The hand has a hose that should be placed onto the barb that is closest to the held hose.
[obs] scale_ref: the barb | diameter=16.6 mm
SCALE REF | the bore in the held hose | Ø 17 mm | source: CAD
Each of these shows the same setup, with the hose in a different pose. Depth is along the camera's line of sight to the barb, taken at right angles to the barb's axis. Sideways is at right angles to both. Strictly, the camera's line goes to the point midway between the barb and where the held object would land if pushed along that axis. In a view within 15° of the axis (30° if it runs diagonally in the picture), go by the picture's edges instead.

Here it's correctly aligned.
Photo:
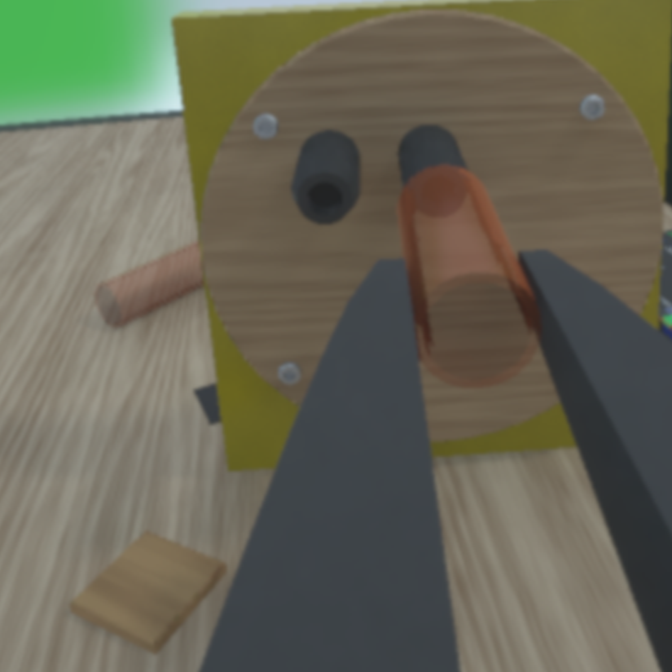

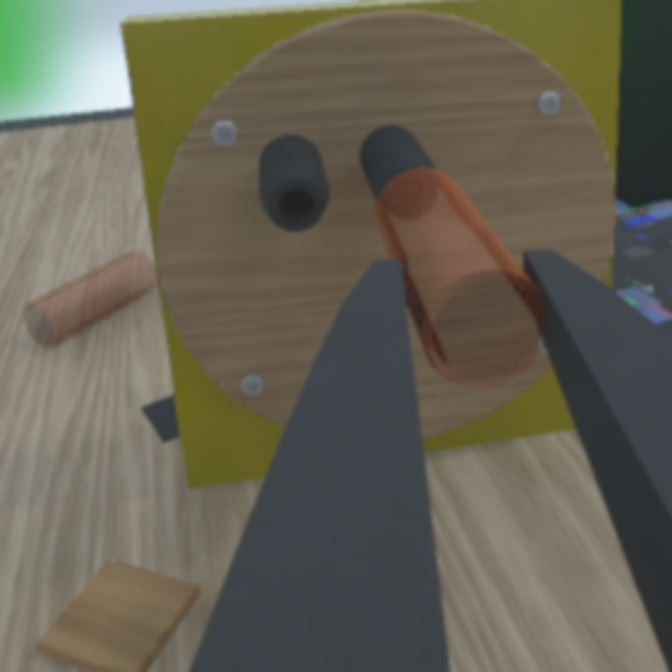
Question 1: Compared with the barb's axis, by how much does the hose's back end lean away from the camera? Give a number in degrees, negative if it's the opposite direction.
-1
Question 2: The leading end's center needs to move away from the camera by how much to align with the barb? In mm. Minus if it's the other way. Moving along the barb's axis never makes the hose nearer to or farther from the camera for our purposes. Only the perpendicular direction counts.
0
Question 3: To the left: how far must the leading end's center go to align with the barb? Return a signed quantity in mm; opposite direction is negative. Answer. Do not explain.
0
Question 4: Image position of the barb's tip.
(411, 193)
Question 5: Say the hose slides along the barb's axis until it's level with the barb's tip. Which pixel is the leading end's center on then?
(410, 194)

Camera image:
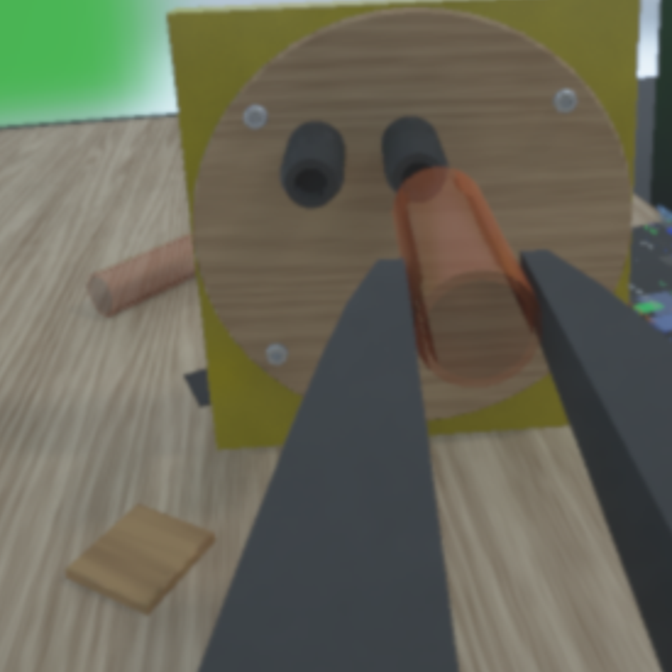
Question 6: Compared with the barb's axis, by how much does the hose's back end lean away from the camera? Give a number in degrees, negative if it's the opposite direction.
0
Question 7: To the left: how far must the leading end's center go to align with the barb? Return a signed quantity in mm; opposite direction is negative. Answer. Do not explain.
3
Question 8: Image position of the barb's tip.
(418, 178)
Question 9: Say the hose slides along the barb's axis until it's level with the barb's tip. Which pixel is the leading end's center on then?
(429, 177)

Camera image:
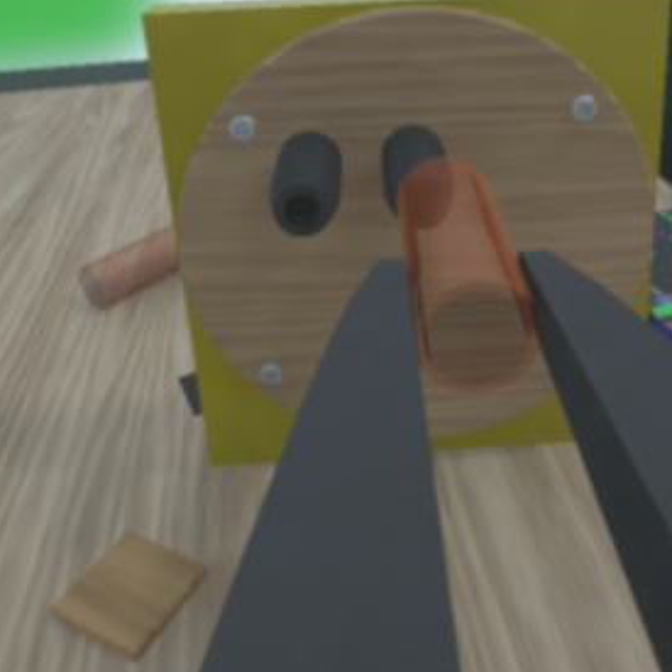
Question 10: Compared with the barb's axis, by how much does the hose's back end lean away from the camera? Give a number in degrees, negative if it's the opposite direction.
0
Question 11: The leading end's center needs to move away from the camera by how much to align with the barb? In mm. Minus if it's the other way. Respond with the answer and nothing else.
1
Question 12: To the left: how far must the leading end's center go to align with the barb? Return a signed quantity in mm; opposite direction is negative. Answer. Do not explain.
5
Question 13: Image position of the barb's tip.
(421, 203)
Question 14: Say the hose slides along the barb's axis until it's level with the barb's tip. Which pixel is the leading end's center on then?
(441, 193)

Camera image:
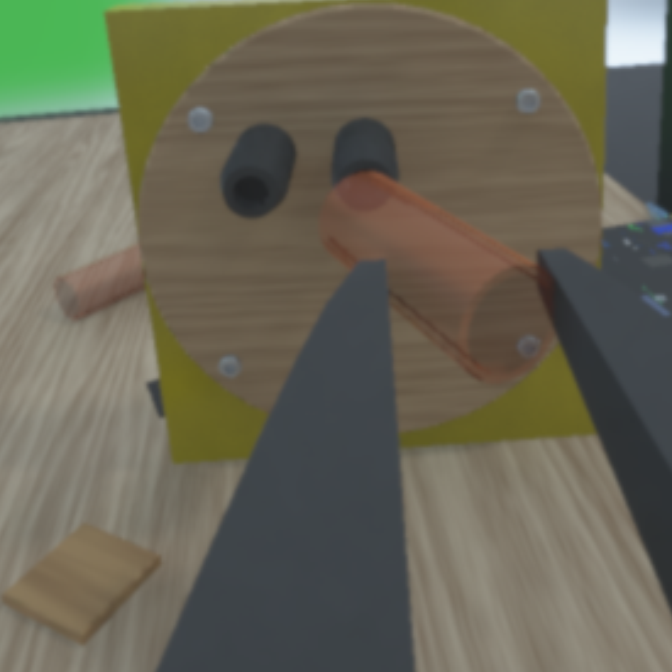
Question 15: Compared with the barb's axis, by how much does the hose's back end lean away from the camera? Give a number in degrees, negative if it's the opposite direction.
-1
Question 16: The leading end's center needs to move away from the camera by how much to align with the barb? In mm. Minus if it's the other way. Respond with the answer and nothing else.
-1
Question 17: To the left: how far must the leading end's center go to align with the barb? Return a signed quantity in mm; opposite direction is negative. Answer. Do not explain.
-1
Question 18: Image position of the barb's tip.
(365, 185)
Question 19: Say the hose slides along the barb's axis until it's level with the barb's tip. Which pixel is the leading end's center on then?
(361, 191)

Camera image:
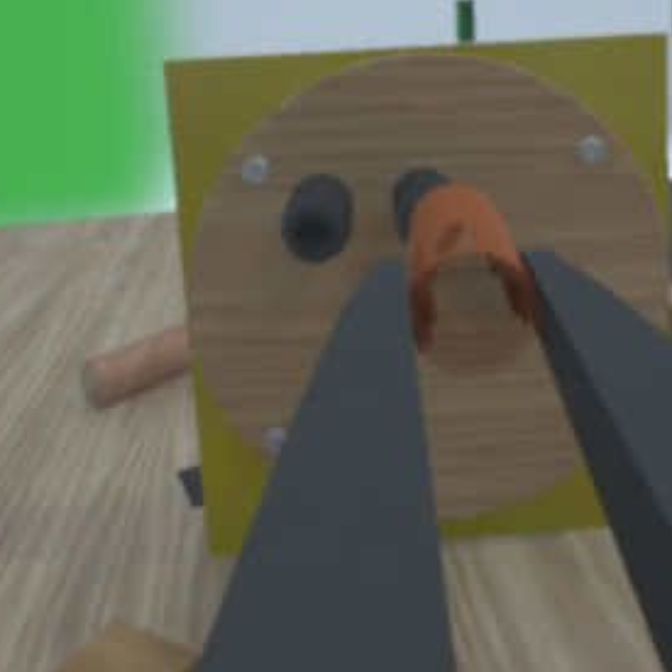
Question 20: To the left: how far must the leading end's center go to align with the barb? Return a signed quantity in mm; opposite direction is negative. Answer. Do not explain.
4
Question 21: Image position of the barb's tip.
(432, 228)
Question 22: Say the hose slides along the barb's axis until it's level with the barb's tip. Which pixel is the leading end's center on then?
(453, 226)

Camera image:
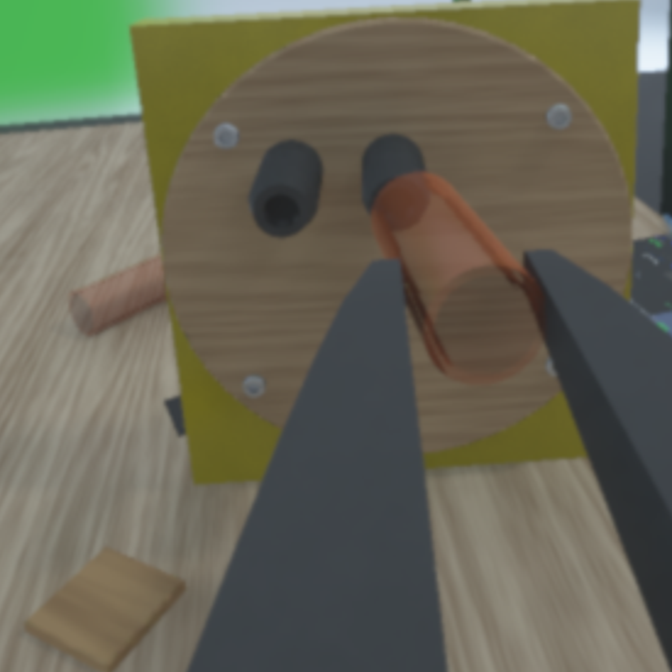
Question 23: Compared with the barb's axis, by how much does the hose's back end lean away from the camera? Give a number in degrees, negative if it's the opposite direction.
-1
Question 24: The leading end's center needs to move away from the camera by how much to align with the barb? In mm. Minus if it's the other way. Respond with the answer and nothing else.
-1
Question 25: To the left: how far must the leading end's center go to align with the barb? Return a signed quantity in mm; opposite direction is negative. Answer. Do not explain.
4
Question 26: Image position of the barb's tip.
(397, 204)
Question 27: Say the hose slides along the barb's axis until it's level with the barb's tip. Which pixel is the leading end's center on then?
(414, 204)

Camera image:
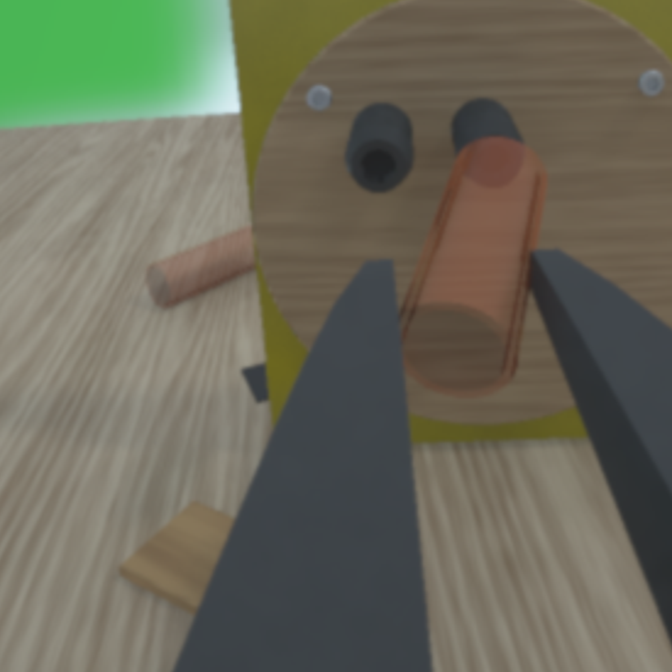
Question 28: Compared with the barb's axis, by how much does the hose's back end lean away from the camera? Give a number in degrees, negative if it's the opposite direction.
9
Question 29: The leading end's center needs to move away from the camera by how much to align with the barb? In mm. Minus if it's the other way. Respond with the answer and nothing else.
0
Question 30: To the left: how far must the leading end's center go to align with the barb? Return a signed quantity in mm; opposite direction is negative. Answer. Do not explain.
0
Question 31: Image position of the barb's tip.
(493, 161)
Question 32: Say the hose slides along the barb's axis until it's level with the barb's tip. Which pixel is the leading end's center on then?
(493, 161)
